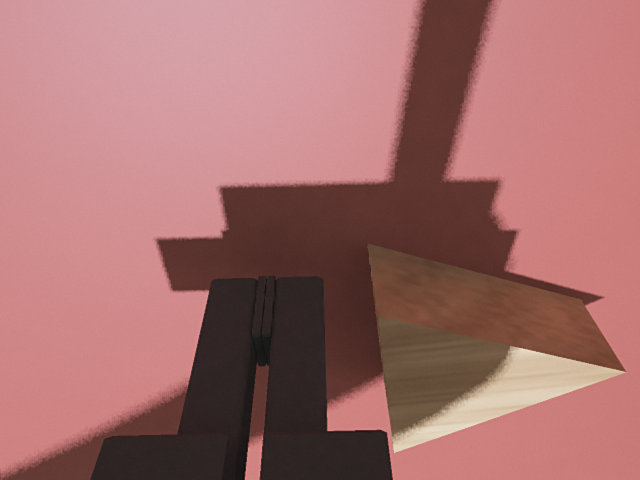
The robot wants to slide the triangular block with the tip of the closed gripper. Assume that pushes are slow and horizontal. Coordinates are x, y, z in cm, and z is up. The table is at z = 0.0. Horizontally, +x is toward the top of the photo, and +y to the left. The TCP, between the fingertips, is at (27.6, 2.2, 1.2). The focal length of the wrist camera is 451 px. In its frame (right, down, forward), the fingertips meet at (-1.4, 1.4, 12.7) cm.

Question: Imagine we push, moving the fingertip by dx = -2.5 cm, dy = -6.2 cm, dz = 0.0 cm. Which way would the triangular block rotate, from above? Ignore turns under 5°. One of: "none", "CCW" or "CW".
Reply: CW
